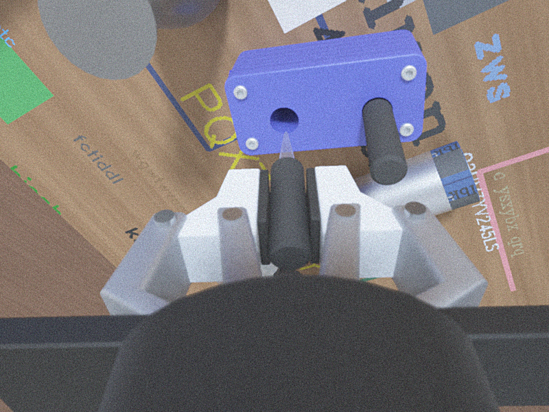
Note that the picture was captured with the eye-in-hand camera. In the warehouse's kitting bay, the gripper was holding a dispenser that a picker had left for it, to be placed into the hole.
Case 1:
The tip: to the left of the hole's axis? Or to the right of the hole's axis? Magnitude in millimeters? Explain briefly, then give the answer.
Tip at (286, 133), hole at (284, 120)
Gap along the axis ≈ 7.2 mm
Pushed straight in, it lands at (287, 123)
Its miss has a component of 3.7 px to the right
Scale that way ≈ 2.82 px/mm
Offset = 3.7 / 2.82 = 1.3 mm
=> 1.3 mm right
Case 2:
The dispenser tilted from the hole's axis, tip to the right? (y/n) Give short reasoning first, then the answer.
Tip at (286, 133)
50 mm back along its center line: (289, 233)
If it were straight, that would be at (269, 232)
The difference has a component of 20.0 px to the right
At about 4.04 px/mm, that's 20.0 / 4.04 = 5.0 mm
Its back end leans asin(5.0 / 50) = 6° that way, so its tip points to the left
=> no
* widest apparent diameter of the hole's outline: 29 px
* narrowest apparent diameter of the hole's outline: 26 px
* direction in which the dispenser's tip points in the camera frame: [0.01, -0.64, 0.77]
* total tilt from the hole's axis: 6°
